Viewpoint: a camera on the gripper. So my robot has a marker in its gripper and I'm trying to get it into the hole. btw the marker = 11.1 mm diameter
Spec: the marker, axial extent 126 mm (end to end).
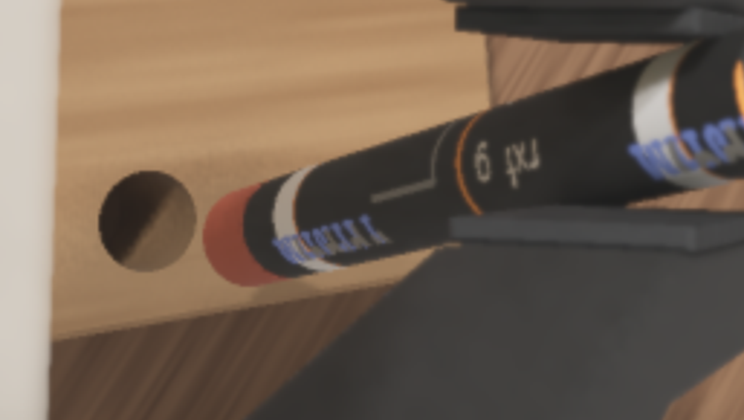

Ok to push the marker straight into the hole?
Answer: Not yet. Tilt the marker's back end 9° toward the bottom of the picture and 3° to the far side, pivoting on its leading end. Move the marker 2 mm to the near side. Then push it straight in.
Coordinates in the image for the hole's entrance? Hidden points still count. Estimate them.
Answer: x=148, y=221
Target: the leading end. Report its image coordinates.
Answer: x=246, y=238
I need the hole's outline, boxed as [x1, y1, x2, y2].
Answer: [98, 170, 196, 272]
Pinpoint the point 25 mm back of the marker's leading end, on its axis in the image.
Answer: x=339, y=213
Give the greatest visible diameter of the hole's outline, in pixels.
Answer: 103
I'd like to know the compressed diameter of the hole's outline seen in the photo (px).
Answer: 96
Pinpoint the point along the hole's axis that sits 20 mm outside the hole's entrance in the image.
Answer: x=212, y=231
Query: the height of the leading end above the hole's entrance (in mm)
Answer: 24
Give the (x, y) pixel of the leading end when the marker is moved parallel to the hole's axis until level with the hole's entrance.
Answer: x=166, y=225
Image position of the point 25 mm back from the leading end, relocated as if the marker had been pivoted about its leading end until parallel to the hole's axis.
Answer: x=345, y=254
